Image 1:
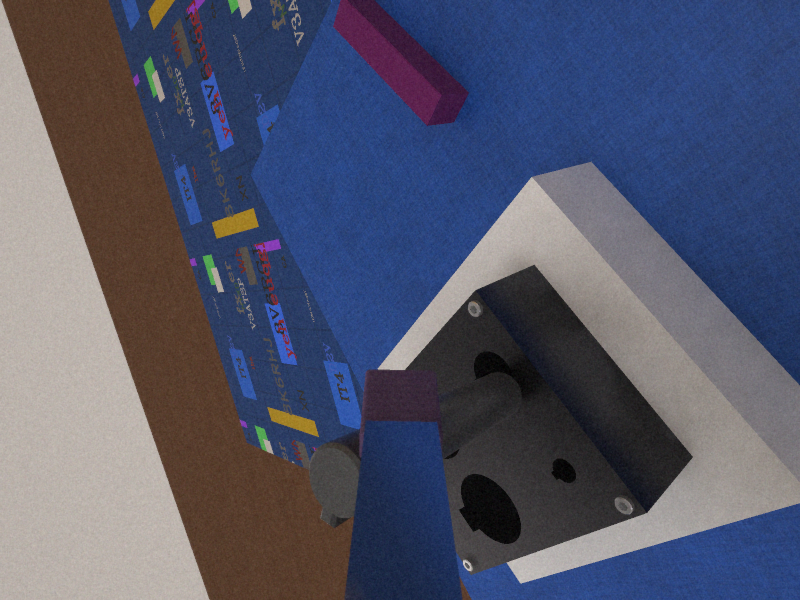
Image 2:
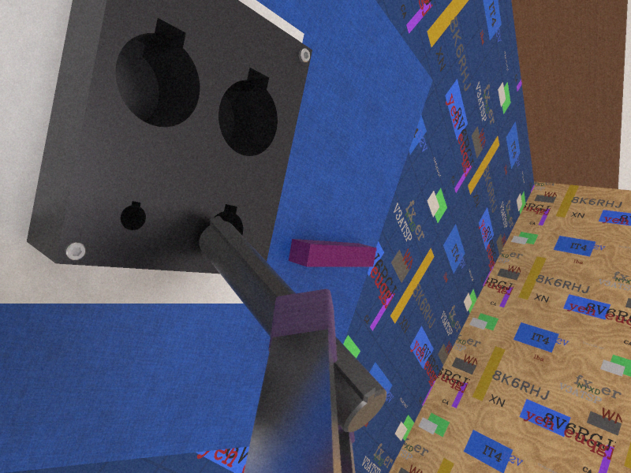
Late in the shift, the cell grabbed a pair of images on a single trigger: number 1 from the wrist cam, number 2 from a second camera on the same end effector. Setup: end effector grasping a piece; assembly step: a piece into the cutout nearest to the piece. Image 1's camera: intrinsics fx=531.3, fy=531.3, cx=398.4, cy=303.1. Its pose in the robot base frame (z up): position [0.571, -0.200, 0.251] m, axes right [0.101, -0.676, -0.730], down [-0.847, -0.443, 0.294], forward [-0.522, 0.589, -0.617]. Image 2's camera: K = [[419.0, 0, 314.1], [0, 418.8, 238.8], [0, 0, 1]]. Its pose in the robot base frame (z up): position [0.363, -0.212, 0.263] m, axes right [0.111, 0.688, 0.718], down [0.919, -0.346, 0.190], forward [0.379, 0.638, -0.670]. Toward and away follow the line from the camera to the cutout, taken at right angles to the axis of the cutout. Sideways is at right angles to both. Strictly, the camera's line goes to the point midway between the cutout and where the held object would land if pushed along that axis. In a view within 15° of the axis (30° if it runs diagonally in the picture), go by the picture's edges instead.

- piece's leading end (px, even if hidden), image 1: x=500, y=394
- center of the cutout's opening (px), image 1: x=493, y=374
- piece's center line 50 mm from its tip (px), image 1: x=443, y=424
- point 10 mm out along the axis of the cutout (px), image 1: x=478, y=383
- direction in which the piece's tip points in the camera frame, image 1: [0.54, -0.06, 0.84]
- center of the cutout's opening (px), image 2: x=225, y=231
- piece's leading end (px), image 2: x=216, y=236
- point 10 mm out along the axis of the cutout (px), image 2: x=237, y=235
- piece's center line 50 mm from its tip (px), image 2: x=274, y=304
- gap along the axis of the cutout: 5 mm
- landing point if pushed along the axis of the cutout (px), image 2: x=210, y=234
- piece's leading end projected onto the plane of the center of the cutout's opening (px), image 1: x=508, y=389

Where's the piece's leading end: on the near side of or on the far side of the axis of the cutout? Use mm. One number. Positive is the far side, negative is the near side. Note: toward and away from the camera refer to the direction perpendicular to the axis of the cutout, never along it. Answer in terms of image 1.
-3

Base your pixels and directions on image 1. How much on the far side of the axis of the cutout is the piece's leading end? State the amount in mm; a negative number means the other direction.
-3

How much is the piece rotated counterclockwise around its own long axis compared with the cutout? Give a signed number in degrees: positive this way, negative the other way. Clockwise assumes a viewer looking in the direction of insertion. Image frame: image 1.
34

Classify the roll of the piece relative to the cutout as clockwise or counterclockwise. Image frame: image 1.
counterclockwise

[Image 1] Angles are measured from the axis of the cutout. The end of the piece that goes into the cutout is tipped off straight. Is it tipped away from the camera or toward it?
away

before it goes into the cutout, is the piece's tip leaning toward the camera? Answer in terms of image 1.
no

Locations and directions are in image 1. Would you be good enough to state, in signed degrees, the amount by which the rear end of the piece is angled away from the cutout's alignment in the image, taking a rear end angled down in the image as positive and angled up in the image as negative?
-3°

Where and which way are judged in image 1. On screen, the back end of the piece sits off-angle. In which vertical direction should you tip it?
Down

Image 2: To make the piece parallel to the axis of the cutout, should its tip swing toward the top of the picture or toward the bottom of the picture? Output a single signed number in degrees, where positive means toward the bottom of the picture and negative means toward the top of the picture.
21

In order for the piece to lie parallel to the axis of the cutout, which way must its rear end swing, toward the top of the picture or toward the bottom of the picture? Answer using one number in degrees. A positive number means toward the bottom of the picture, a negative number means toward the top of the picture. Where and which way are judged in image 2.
-21
